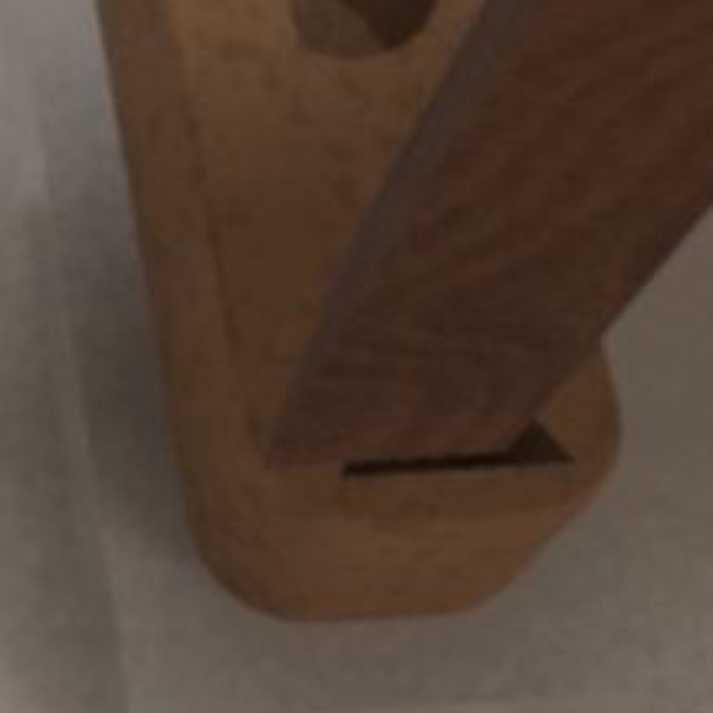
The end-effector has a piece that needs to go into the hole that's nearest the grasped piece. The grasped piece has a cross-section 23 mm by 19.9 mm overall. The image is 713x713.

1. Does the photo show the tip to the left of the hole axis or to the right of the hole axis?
Left
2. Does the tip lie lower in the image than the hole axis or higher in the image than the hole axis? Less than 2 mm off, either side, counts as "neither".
Lower
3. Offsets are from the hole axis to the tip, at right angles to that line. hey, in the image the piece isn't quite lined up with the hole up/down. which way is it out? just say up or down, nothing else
down
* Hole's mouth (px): (442, 404)
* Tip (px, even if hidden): (363, 396)
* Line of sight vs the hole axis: 27°
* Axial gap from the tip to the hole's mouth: 17.6 mm
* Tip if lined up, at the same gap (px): (493, 336)
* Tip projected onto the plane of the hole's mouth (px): (320, 462)
